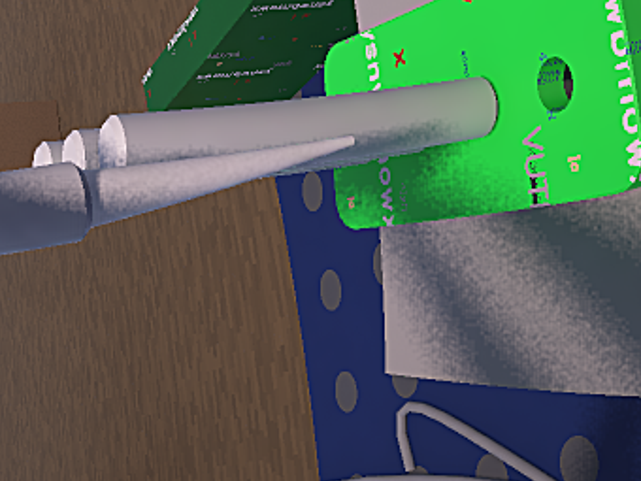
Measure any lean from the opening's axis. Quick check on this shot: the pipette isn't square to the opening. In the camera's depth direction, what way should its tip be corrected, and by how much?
Away from the camera, 2°

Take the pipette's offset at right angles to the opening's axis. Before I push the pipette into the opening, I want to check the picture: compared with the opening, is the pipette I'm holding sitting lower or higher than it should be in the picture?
lower

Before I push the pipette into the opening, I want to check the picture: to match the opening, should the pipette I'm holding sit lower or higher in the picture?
higher

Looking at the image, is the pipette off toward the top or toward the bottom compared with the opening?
It's off toward the bottom of the image.

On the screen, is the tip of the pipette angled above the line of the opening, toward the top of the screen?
Yes

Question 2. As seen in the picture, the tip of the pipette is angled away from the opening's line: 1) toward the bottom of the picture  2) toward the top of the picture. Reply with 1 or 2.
2
